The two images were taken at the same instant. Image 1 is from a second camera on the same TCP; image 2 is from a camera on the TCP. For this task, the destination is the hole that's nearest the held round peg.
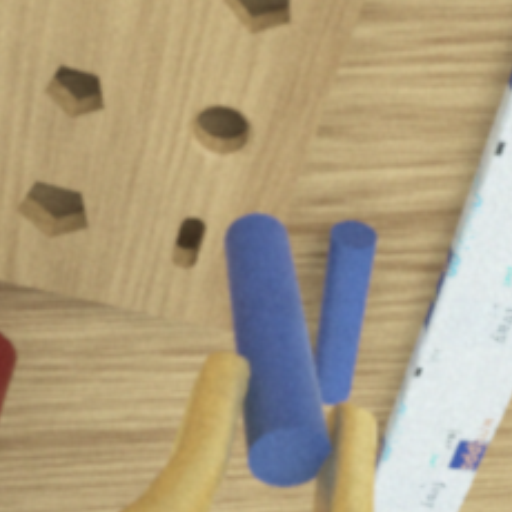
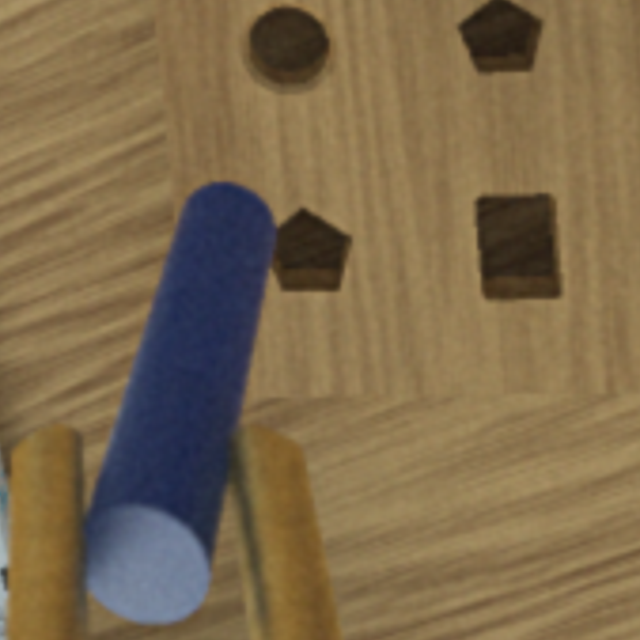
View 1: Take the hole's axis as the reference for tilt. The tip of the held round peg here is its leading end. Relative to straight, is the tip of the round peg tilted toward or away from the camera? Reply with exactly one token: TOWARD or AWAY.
AWAY
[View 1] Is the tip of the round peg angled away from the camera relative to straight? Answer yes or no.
yes
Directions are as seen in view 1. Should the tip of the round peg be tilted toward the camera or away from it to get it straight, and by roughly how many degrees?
Toward the camera, 5°
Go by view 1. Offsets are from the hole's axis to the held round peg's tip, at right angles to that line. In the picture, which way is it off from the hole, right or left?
right
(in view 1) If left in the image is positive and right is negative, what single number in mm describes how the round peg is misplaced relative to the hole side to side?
-5.9 mm
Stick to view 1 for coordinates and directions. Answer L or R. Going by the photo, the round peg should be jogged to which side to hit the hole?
L
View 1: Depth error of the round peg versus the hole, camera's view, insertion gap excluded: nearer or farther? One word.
nearer
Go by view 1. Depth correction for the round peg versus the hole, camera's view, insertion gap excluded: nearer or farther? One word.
farther
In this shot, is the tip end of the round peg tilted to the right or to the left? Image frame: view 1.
It's tilted to the left.
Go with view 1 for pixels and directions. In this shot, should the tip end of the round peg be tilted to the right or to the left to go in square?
It should be tilted to the right.
